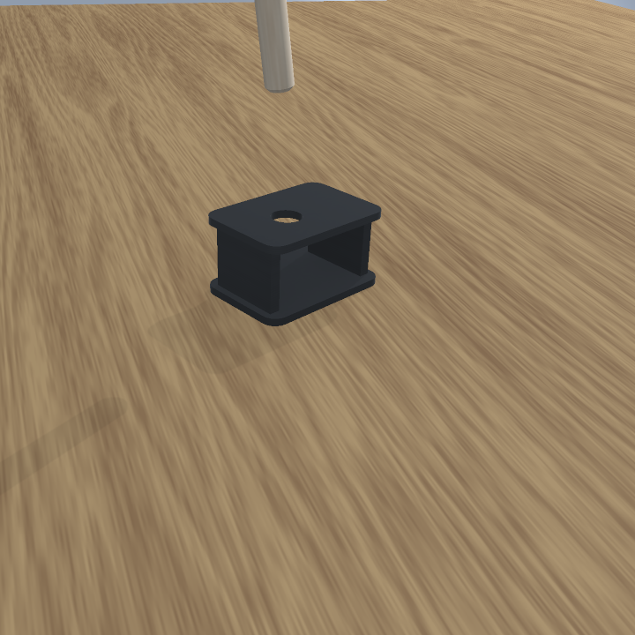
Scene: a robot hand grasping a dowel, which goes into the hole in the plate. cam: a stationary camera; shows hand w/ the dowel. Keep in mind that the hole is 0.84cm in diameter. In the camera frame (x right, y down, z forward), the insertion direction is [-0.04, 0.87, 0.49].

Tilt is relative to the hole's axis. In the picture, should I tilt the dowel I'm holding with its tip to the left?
Yes
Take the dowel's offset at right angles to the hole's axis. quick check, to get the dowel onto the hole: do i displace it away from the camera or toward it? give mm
toward the camera, 1.3 mm
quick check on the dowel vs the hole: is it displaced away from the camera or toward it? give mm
away from the camera, 1.3 mm
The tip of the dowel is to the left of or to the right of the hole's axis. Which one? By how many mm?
2.4 mm left
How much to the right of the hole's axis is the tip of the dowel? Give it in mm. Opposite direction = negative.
-2.4
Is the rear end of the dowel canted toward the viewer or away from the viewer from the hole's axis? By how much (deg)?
2° toward
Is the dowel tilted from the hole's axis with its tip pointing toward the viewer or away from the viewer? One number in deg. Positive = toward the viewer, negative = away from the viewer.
-2
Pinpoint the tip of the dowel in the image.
(279, 89)
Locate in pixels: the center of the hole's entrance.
(286, 216)
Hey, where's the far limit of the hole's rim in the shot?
(286, 210)
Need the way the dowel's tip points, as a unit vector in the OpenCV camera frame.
[0.08, 0.85, 0.53]
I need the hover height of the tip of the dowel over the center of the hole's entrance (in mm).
32.1
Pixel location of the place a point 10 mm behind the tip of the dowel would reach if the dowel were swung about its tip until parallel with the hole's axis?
(280, 46)
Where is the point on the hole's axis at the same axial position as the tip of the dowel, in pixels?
(289, 91)
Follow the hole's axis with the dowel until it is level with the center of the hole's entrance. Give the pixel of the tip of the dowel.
(277, 214)
